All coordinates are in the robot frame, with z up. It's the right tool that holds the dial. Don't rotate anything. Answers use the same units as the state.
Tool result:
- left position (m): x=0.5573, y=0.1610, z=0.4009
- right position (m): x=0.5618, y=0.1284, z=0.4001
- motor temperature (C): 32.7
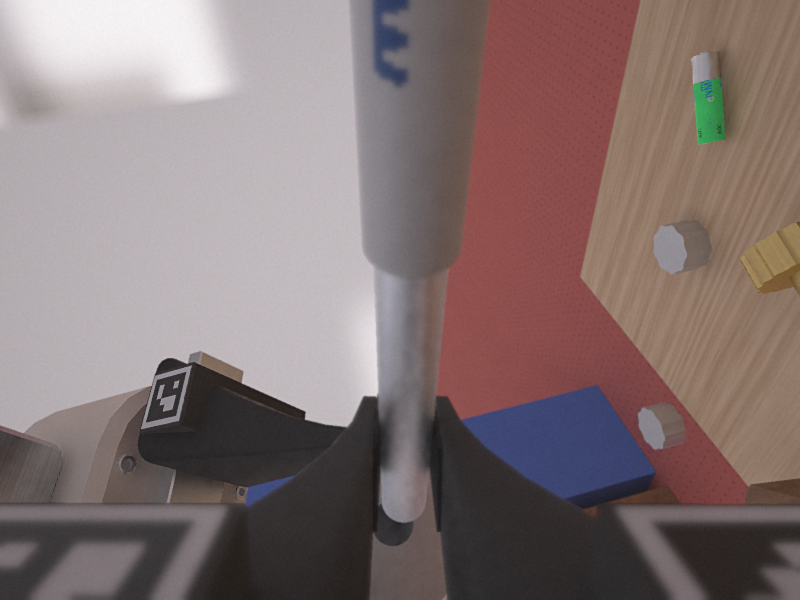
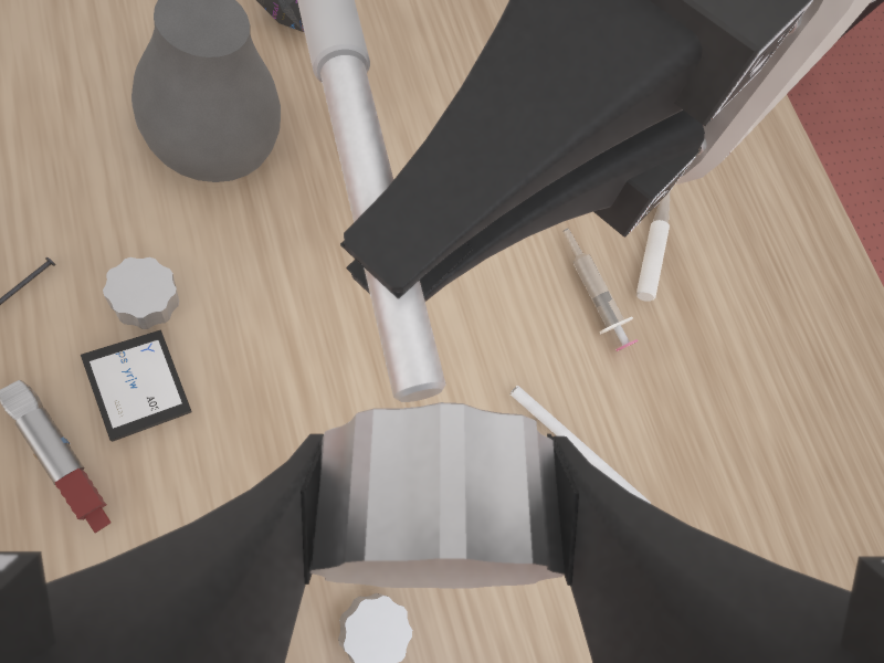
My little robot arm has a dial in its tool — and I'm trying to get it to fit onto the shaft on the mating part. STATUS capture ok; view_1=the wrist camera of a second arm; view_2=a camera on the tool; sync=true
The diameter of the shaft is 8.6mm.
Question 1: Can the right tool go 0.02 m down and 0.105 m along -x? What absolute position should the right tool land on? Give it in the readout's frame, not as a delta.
x=0.4568, y=0.1284, z=0.3801
